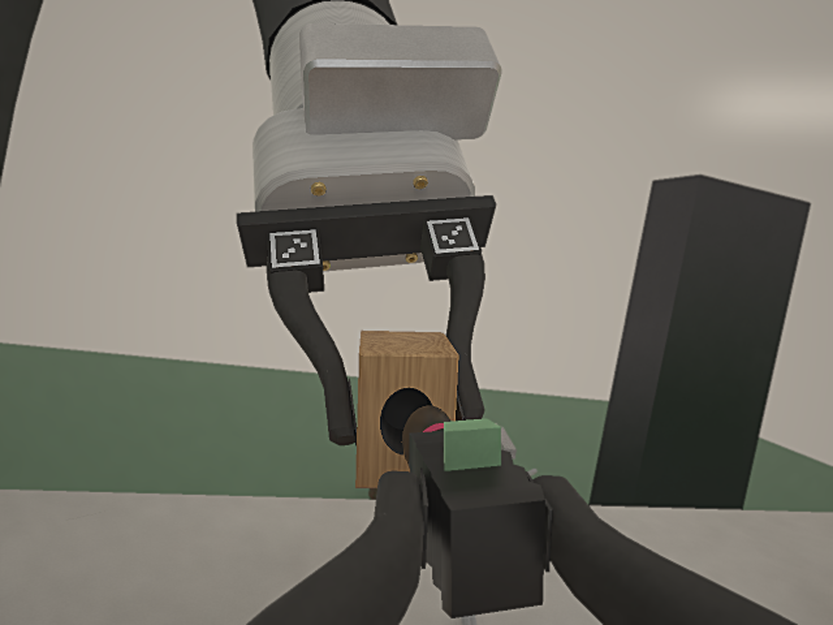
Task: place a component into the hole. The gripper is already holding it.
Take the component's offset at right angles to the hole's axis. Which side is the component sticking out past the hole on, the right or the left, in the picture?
right

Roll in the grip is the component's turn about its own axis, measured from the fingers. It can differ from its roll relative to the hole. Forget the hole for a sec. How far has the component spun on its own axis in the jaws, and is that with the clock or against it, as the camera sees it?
3 degrees against the clock

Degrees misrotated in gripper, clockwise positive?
-3°

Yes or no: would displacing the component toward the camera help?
No

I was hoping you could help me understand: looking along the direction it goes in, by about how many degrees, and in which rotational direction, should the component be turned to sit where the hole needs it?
3° clockwise

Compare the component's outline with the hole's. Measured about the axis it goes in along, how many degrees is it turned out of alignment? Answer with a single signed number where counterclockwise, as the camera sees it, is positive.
+3 degrees

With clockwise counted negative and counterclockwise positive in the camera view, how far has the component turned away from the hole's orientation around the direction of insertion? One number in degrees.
+3°

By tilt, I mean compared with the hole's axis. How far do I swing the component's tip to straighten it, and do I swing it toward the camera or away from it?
2°, away from the camera

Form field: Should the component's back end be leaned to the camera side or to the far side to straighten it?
The back end should be leaned 2° to the camera side.

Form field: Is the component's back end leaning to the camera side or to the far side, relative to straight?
The back end leans 2° to the far side.

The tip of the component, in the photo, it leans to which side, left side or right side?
left

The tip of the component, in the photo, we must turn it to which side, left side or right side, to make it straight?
right

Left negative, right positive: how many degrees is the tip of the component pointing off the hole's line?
-7°
